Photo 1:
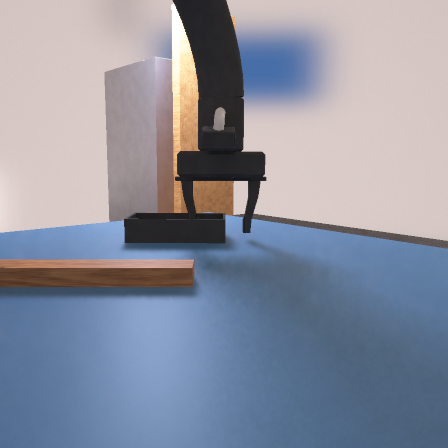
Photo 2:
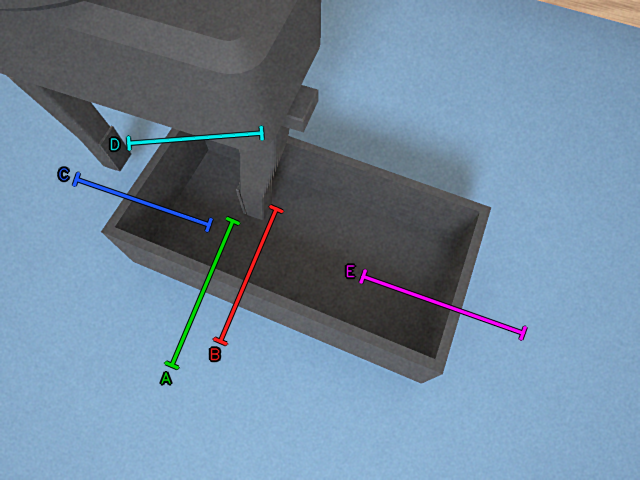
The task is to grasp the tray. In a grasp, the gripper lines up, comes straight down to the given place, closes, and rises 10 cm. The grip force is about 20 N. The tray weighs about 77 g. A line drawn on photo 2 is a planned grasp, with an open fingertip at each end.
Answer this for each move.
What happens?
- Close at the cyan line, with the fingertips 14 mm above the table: It slips out as the fingers close.
